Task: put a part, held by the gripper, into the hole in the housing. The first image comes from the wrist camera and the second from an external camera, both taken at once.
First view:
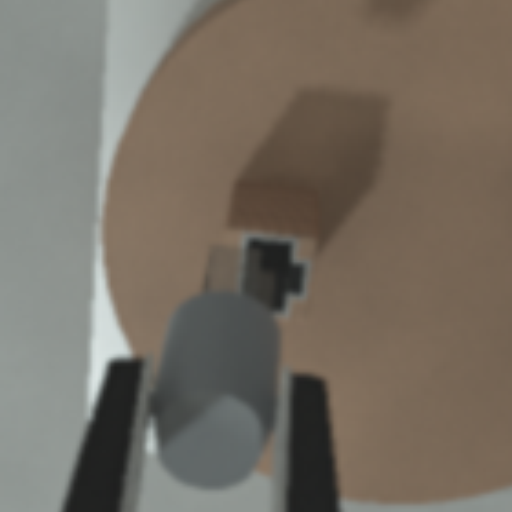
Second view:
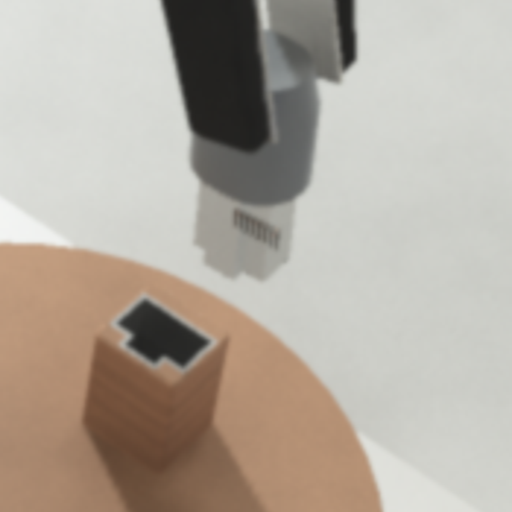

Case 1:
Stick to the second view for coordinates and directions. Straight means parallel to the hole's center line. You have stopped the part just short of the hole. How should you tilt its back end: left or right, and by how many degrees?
Right, 4°
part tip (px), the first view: (232, 283)
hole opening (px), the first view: (266, 275)
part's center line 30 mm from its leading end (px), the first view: (211, 421)
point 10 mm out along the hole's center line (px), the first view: (262, 307)
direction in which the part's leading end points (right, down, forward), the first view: [0.06, -0.50, 0.86]
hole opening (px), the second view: (163, 332)
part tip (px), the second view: (241, 252)
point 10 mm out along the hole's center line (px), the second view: (172, 282)
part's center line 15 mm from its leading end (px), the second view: (250, 168)
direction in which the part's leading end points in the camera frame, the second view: [-0.06, 0.86, 0.51]
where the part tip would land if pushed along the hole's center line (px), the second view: (223, 343)
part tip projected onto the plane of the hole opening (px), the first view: (241, 228)
